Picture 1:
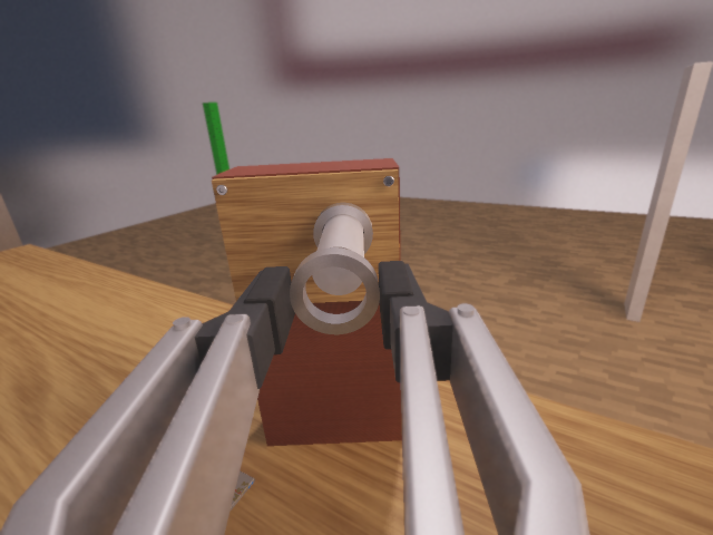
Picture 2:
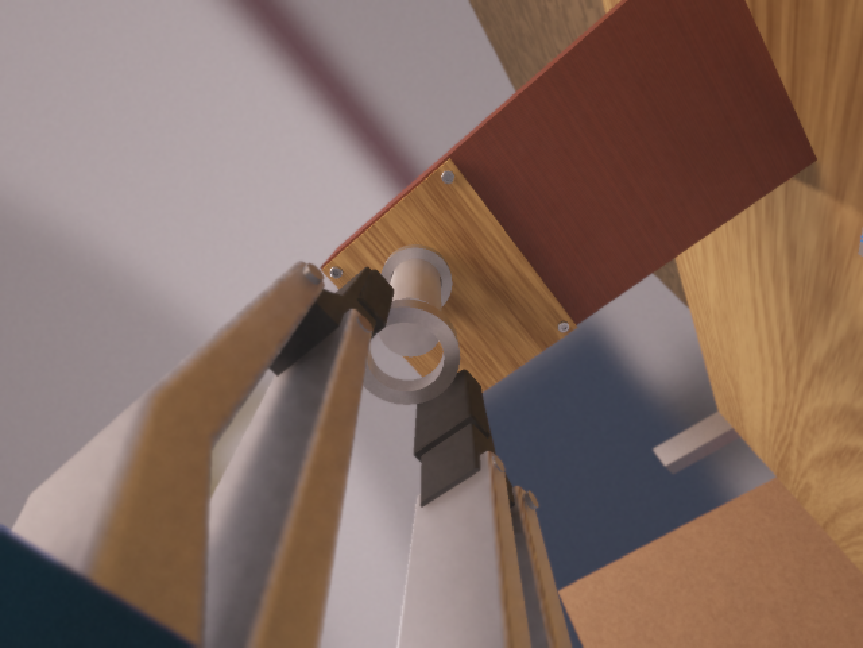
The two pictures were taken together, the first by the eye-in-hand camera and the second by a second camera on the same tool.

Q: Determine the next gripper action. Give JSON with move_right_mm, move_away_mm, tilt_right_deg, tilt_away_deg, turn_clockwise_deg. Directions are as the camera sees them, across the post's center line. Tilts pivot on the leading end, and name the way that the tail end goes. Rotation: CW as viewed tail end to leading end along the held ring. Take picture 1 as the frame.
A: {"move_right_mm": 0.0, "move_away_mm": 0.1, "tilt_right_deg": 0, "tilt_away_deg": 0, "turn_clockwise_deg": 0}
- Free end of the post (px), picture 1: (338, 271)
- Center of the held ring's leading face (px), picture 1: (336, 287)
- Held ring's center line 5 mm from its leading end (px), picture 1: (335, 293)
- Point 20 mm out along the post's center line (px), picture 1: (335, 292)
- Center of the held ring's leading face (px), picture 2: (406, 347)
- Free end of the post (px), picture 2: (409, 328)
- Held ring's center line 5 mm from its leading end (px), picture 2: (406, 354)
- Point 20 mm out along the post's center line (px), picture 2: (406, 352)
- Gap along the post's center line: 16.4 mm
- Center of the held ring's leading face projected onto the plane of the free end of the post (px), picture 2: (409, 328)
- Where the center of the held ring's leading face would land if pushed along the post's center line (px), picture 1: (338, 271)

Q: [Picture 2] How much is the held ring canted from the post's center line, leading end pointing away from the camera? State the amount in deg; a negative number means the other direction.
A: 0
